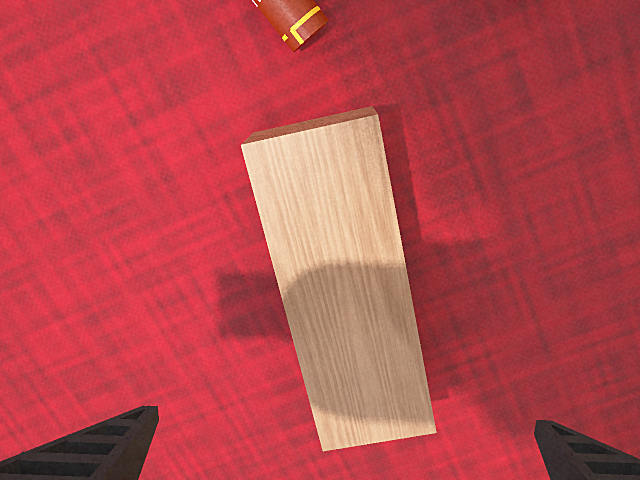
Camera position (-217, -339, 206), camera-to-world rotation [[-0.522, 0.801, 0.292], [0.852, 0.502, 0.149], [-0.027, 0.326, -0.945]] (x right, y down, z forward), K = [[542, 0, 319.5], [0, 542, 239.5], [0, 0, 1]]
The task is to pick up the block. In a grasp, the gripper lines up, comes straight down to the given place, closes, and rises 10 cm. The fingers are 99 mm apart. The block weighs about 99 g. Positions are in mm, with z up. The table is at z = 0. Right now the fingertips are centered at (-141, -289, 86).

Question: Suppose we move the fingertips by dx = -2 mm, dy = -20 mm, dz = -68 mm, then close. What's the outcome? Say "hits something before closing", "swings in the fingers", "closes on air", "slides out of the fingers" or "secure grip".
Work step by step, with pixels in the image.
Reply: Open fingertips: (167, 272) and (431, 280)
Their height above the table: 18 mm
Way in: clear.
The fingers overlap it by 10 mm from their tips.
Width at the pads: 48 mm
Once gripped, the pads press on it about 15° from head-on.
Weight: about 99 g
Center of mass: (346, 285), 5 mm horizontally from the middle of where it's gripped
The pads can hold that.
Answer: secure grip

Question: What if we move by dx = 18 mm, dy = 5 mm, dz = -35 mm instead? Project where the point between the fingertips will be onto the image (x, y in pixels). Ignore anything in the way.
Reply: (327, 397)

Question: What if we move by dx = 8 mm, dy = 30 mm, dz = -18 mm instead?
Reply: (412, 443)

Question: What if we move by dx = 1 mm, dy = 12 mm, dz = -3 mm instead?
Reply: (378, 436)

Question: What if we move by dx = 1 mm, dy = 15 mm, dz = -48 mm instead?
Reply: (376, 355)

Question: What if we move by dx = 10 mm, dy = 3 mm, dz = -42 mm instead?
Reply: (334, 364)

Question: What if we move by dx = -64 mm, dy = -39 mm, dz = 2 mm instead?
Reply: (353, 131)

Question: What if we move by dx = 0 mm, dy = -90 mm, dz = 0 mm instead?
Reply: (28, 250)

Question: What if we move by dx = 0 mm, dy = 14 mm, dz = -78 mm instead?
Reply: (372, 312)
